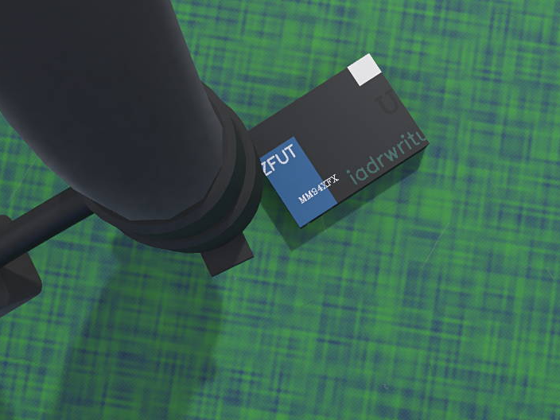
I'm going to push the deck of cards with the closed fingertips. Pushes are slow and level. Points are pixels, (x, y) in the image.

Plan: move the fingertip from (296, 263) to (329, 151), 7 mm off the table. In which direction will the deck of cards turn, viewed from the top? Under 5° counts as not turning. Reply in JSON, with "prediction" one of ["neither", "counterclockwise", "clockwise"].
{"prediction": "clockwise"}
